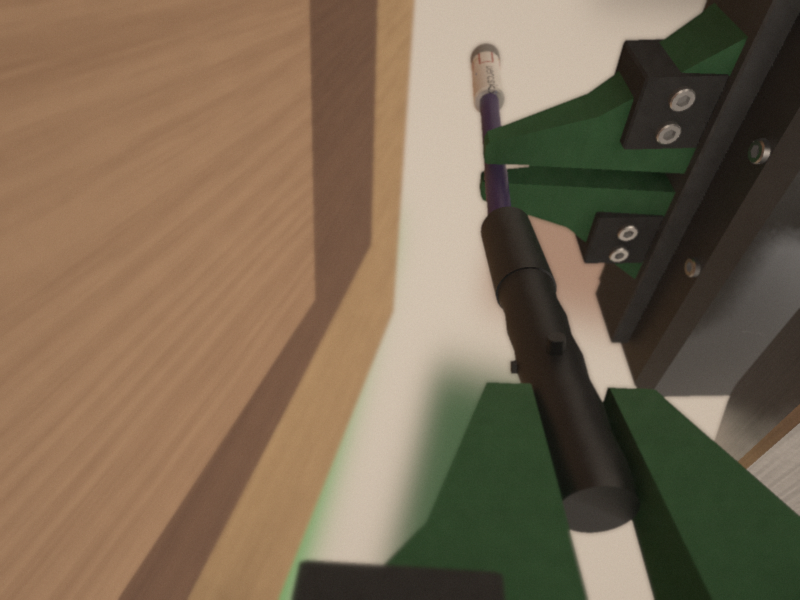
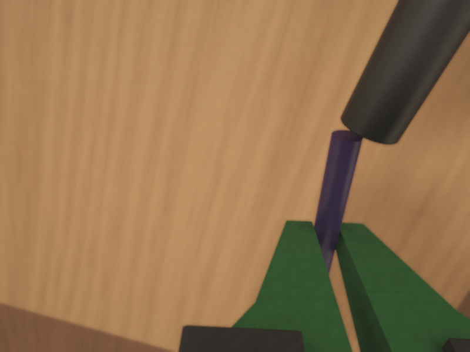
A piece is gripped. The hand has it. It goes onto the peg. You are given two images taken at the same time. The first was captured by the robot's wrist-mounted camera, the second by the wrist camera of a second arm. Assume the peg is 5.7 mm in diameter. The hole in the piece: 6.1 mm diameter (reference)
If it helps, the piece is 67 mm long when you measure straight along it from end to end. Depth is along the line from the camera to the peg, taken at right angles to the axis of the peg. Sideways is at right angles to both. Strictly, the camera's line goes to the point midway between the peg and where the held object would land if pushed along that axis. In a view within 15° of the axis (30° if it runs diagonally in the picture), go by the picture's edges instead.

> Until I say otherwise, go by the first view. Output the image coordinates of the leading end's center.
(505, 228)
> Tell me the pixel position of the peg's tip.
(501, 235)
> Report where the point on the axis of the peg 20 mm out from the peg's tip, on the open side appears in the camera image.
(508, 305)
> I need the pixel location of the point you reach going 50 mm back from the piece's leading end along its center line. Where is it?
(561, 400)
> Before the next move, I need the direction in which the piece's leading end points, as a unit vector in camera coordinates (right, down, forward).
[0.01, -0.58, 0.81]
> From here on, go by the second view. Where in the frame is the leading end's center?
(368, 129)
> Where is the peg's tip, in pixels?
(347, 135)
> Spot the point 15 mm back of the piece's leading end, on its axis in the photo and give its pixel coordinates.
(415, 46)
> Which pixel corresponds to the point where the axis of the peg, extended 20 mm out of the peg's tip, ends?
(373, 16)
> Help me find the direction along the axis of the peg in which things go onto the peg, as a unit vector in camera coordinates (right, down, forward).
[-0.01, 0.86, 0.51]
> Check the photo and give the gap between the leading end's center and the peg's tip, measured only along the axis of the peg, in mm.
1.4 mm
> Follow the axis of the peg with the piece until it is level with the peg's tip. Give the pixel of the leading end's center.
(366, 136)
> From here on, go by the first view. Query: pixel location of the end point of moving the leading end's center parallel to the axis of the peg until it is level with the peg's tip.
(504, 224)
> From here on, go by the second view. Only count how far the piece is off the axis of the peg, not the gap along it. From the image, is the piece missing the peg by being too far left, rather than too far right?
No
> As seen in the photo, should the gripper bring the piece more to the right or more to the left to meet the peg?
It should bring it more to the left.
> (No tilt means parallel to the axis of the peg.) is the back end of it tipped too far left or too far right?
right
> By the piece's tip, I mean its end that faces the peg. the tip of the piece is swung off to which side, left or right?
left
